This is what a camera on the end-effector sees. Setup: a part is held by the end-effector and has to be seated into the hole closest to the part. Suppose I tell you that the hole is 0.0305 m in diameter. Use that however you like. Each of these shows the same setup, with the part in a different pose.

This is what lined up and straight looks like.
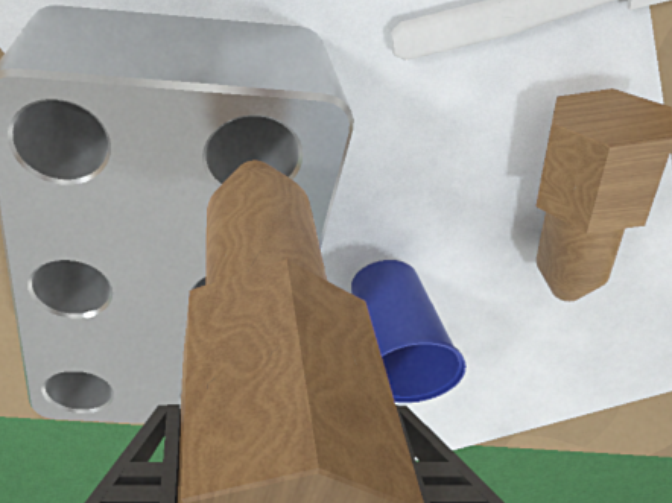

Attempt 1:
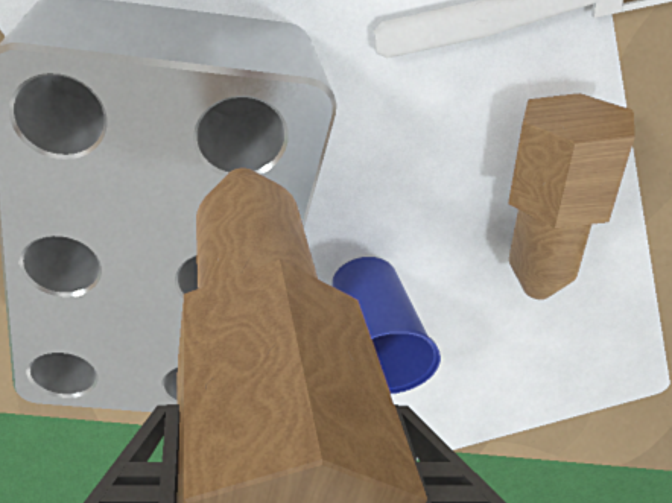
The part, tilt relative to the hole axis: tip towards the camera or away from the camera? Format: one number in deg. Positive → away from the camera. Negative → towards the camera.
-1
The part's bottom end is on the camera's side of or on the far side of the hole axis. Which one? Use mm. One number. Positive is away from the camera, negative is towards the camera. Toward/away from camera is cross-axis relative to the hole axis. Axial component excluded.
3.3

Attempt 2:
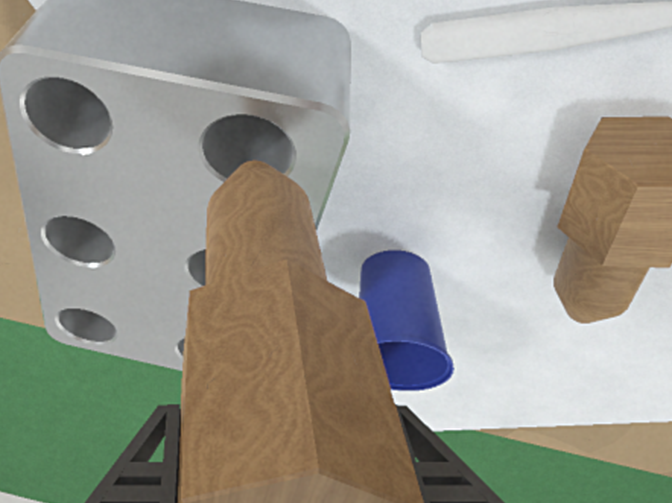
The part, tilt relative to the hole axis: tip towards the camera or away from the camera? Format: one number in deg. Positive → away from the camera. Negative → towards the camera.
9
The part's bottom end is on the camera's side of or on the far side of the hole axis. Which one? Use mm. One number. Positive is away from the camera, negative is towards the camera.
-2.7

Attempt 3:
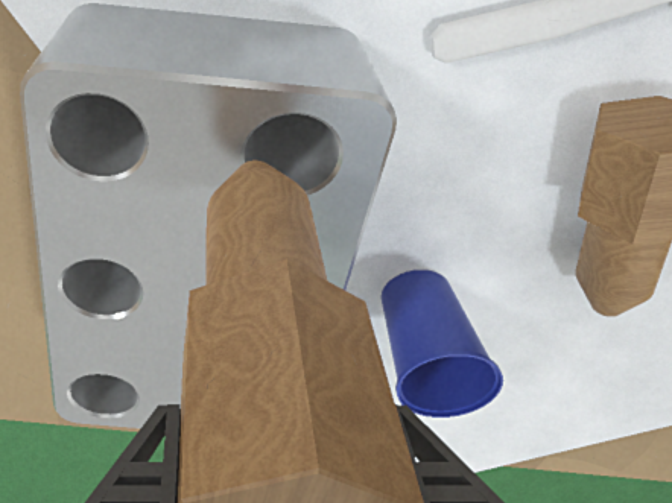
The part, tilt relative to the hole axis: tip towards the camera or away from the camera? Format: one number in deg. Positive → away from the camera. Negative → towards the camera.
-2
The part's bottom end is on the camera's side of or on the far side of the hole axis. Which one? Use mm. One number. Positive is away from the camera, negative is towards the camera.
0.4

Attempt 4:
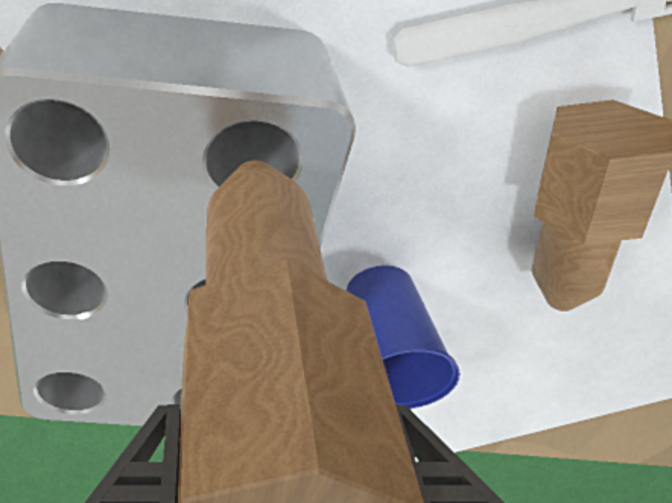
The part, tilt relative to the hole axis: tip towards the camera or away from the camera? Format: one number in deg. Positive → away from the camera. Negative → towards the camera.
0
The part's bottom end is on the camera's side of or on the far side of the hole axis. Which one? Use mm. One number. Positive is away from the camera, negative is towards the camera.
-0.3

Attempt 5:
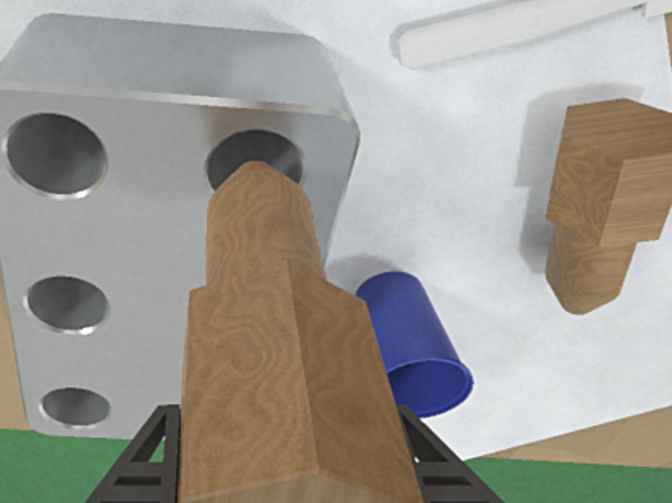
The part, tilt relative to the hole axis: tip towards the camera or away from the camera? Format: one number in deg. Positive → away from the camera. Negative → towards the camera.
0
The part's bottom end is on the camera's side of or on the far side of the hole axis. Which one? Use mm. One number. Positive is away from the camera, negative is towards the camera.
0.0

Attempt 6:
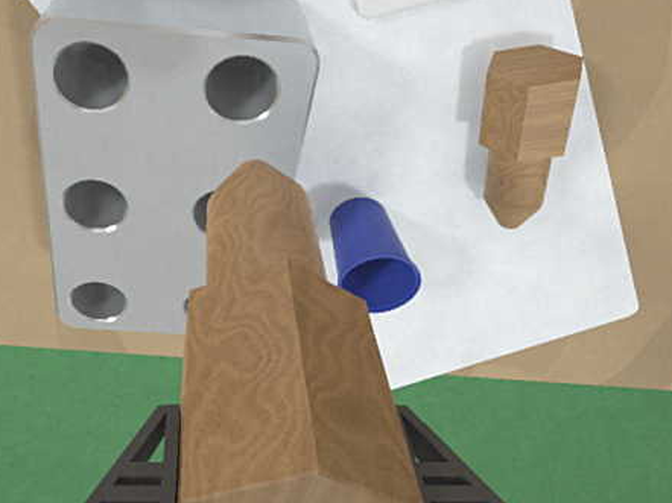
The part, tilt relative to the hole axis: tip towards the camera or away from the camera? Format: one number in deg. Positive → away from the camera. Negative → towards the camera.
0
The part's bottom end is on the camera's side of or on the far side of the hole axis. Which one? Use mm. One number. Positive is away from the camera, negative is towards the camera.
-6.0

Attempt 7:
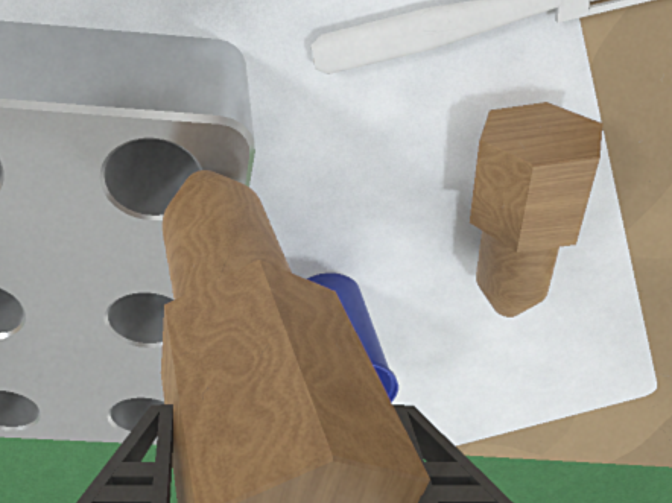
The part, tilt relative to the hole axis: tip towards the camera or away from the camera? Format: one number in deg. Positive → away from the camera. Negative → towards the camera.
4
